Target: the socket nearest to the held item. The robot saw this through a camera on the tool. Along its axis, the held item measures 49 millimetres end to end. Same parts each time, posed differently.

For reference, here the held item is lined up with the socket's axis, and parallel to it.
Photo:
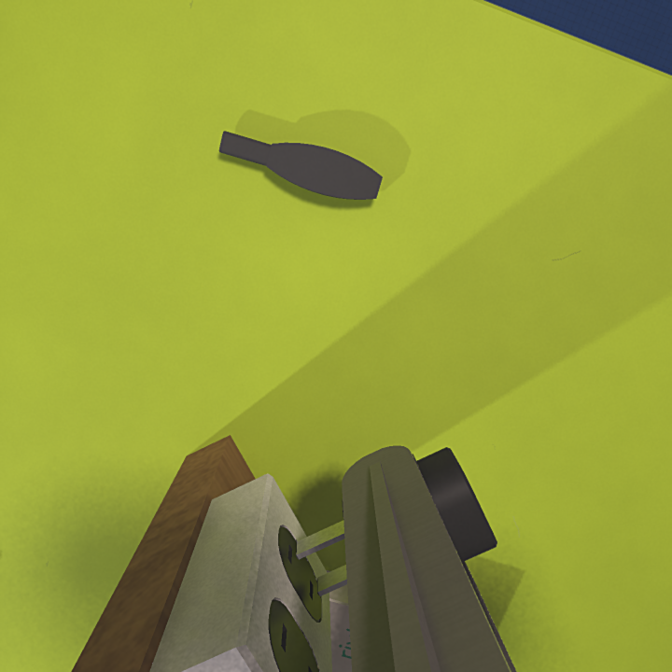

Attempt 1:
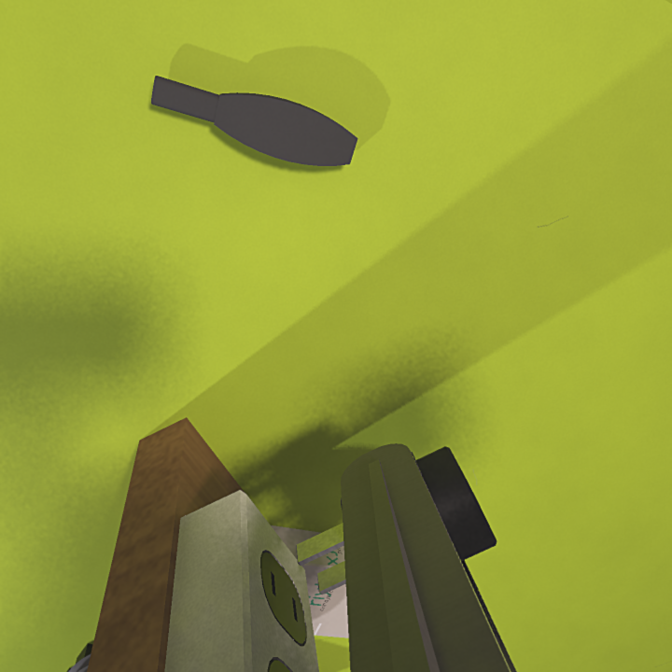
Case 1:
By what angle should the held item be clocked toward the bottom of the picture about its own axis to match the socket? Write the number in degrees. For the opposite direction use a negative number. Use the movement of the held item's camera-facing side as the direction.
4.5
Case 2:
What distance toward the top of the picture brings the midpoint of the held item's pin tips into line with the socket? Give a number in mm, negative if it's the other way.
-4
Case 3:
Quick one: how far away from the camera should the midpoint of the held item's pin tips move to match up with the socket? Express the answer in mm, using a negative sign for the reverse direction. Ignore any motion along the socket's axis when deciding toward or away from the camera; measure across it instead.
-2
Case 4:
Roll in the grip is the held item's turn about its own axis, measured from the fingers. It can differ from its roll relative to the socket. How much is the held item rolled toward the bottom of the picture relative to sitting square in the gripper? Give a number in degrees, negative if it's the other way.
12.7
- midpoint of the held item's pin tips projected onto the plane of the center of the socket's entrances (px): (282, 582)
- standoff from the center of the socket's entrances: 8 mm

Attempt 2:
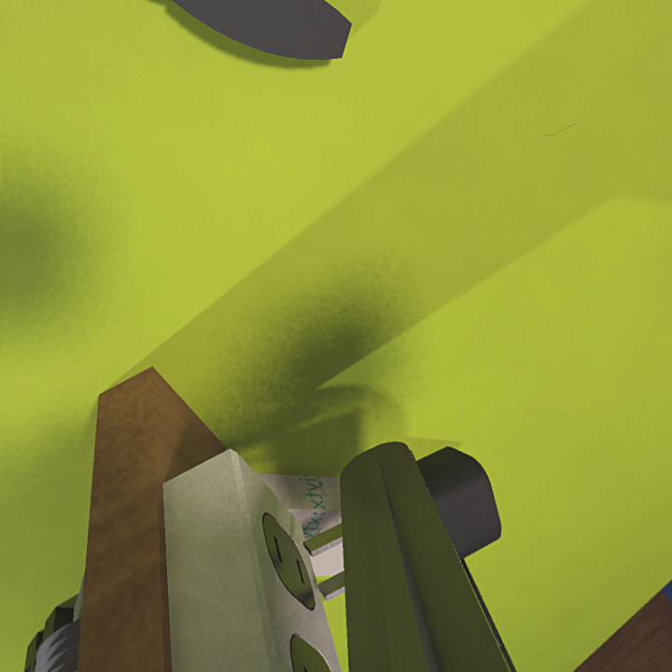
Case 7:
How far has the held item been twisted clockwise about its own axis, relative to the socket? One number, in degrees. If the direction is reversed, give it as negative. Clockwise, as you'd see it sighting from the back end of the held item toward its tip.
27.2
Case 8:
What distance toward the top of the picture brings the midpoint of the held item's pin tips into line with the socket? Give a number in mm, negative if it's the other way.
5
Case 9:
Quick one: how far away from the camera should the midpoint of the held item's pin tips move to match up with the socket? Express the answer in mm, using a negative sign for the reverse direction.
-7
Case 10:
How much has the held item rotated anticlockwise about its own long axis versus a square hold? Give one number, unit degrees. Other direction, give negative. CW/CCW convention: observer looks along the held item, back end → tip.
1.4
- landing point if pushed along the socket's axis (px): (304, 576)
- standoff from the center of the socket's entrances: 3 mm

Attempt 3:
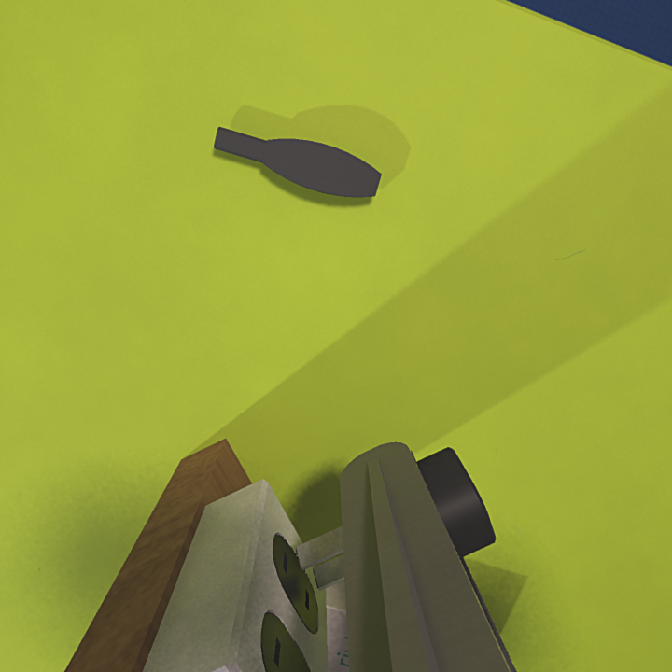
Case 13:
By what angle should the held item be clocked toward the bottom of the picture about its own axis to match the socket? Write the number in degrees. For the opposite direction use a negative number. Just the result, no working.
-26.9
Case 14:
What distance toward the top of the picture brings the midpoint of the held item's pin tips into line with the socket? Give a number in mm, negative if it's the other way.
-2
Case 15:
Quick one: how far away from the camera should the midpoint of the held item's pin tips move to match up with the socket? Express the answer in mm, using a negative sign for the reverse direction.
-3
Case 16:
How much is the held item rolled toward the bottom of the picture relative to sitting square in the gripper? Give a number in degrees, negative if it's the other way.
27.0
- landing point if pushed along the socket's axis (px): (297, 574)
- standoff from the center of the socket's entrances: 3 mm

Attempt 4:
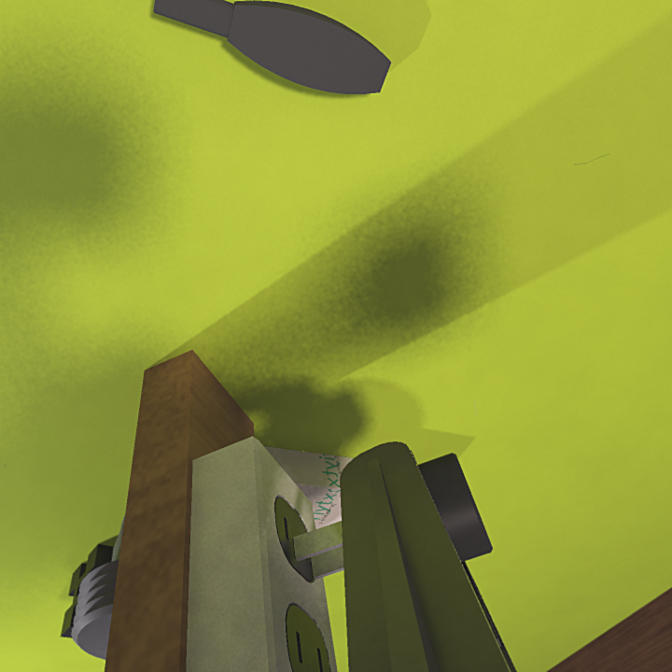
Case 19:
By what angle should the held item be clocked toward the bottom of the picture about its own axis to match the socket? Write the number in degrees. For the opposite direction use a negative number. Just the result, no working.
-0.2
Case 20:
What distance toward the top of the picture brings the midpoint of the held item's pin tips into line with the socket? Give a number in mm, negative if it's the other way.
6
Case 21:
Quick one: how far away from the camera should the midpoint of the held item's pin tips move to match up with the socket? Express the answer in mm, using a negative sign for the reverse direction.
0
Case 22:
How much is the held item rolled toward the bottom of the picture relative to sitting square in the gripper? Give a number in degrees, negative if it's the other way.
28.7
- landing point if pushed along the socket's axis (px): (302, 559)
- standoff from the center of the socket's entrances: 0 mm

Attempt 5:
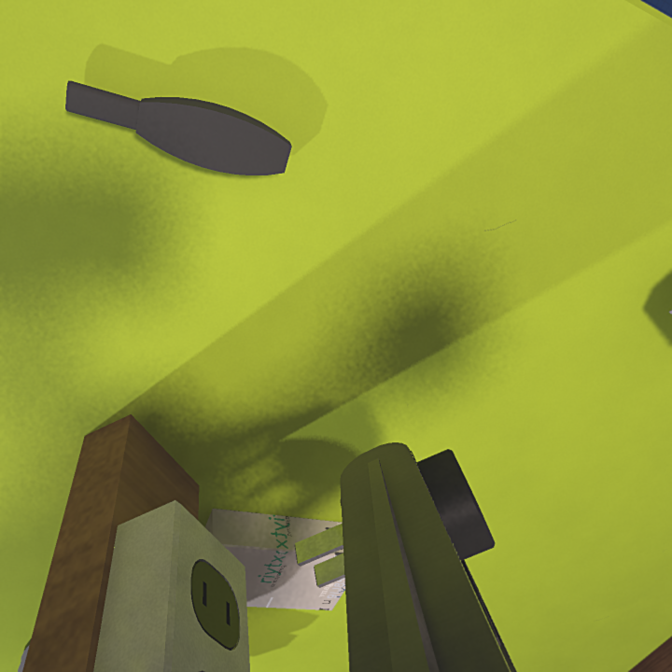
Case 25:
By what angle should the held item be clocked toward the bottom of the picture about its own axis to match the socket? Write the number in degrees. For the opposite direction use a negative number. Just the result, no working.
0.0
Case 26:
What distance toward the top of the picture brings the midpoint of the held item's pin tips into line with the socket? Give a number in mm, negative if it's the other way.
0
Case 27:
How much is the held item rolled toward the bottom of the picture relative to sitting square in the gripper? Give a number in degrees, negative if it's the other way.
23.6
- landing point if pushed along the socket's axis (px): (216, 603)
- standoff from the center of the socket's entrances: 28 mm
